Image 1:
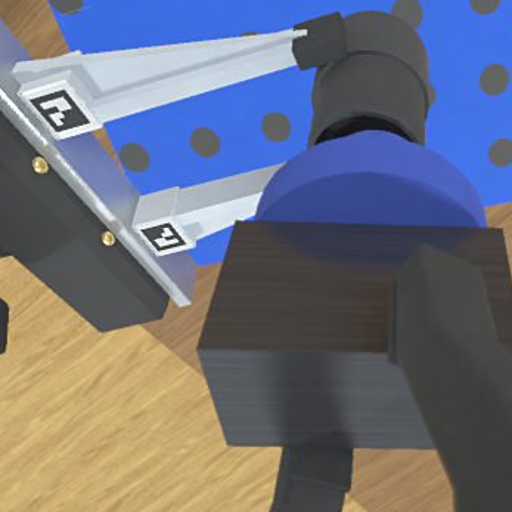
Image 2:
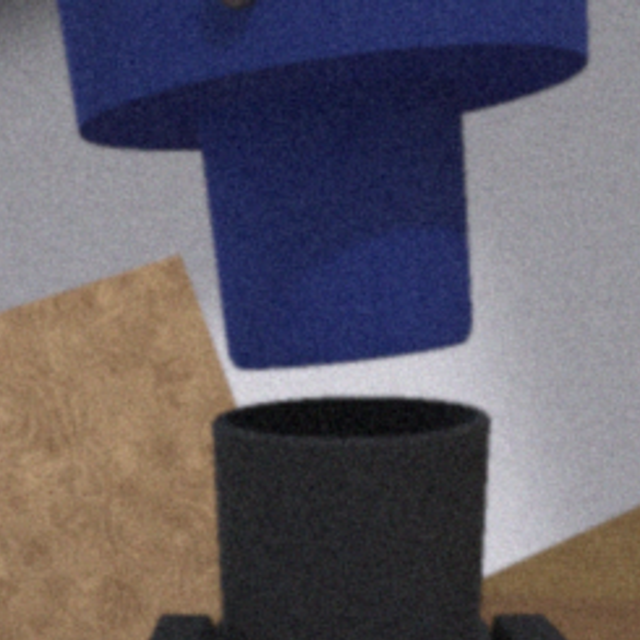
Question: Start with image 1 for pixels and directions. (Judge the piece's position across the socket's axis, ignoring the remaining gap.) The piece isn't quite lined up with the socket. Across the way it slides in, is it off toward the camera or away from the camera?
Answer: toward
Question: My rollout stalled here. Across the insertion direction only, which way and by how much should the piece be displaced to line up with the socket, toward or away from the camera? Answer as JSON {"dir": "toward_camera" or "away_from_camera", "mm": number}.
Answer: {"dir": "away_from_camera", "mm": 0.9}
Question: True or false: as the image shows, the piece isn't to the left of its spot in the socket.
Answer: True
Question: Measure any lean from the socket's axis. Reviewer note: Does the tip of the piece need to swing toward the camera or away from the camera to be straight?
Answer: The tip needs to swing 6° toward the camera.
